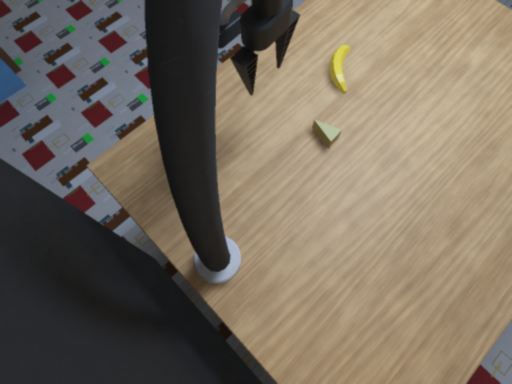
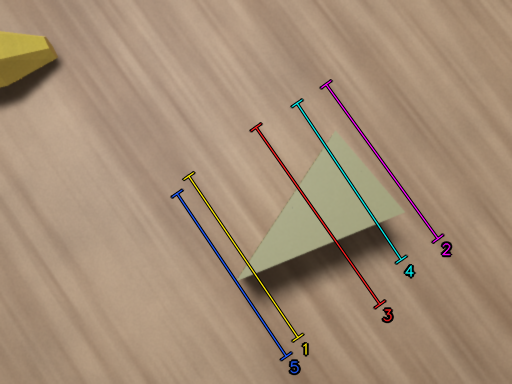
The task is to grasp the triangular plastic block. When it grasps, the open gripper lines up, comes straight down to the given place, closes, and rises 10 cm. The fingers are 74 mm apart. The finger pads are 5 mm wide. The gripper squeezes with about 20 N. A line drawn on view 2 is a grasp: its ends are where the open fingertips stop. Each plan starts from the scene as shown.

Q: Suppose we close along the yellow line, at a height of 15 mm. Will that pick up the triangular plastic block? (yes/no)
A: yes

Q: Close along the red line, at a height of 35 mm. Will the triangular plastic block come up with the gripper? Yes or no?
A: No

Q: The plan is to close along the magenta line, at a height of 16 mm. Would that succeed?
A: No
